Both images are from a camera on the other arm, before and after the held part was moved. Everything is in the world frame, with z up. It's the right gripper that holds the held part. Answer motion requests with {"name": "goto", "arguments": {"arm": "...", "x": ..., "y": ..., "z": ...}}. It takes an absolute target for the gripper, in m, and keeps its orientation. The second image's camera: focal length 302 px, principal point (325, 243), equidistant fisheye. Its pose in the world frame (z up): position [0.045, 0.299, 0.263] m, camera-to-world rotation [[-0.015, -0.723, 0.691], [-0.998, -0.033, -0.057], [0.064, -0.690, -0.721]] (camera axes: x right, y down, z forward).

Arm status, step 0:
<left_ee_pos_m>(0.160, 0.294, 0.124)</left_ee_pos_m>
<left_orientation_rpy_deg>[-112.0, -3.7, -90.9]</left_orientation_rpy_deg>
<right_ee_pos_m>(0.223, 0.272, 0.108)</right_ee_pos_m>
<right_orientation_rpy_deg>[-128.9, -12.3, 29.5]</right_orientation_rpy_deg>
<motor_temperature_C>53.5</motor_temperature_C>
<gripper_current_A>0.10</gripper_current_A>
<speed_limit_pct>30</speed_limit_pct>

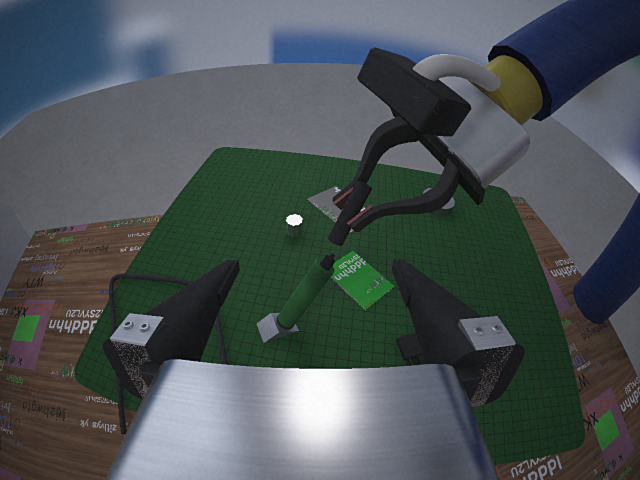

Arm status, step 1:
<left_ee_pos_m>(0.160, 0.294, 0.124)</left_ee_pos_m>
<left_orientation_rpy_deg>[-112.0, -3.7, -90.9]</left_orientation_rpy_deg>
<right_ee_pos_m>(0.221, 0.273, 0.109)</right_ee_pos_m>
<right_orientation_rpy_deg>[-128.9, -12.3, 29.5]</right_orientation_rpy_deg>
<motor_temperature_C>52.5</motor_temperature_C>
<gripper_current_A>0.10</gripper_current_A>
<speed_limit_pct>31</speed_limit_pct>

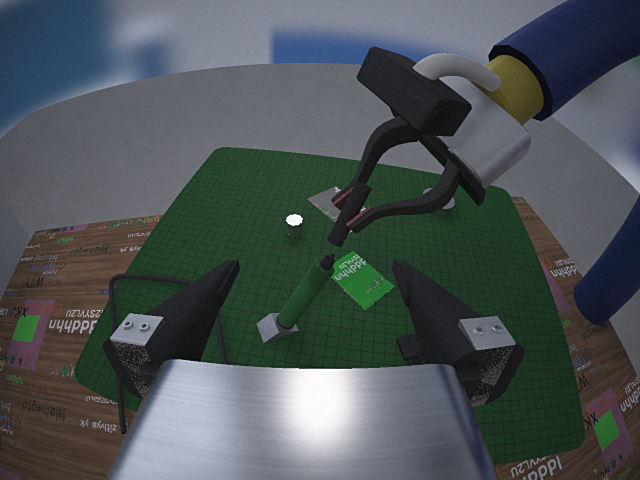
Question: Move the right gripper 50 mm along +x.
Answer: {"name": "goto", "arguments": {"arm": "right", "x": 0.271, "y": 0.273, "z": 0.109}}
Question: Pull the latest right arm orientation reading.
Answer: [-128.9, -12.3, 29.5]
